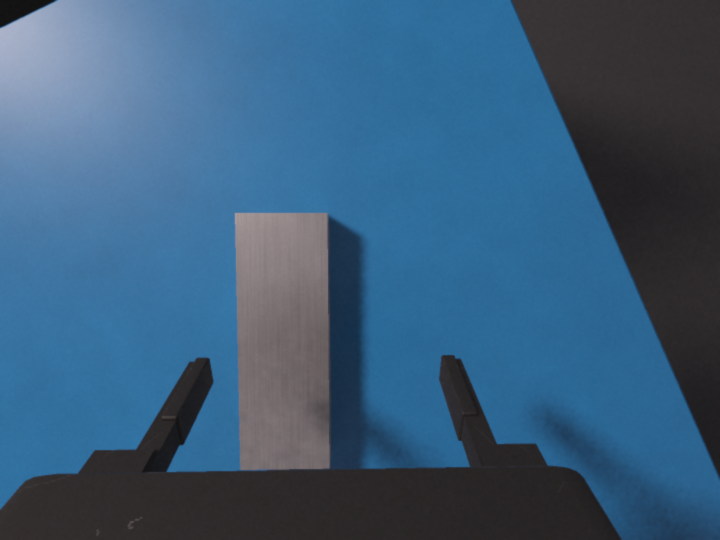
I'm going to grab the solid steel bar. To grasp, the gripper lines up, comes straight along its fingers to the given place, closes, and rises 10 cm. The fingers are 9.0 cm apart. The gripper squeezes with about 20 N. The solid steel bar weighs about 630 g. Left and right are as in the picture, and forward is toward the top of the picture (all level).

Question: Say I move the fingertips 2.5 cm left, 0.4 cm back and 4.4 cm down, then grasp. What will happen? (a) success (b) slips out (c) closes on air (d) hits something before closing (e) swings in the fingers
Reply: a
